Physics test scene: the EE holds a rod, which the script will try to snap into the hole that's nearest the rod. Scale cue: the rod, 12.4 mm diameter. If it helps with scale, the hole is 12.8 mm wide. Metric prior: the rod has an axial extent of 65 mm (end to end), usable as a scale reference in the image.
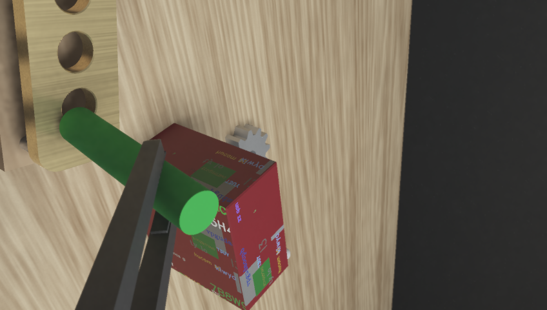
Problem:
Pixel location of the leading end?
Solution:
(77, 125)

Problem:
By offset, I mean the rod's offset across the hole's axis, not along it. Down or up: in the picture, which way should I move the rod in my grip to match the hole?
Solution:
up

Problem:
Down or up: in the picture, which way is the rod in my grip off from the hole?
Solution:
down

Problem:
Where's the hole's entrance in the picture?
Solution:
(80, 107)

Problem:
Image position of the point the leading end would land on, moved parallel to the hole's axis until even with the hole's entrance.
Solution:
(74, 123)

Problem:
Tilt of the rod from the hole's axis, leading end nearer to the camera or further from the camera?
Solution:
further

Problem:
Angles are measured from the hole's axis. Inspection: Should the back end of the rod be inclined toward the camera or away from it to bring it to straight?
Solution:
The back end should be inclined 5° away from the camera.

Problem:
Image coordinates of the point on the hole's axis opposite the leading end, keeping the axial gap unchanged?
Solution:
(83, 109)

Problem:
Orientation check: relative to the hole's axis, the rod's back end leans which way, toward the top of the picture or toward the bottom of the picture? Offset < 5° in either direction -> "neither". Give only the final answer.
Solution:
down

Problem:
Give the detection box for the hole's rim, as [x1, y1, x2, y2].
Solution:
[62, 88, 96, 126]

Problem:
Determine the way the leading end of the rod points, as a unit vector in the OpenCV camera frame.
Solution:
[-0.70, -0.38, 0.60]
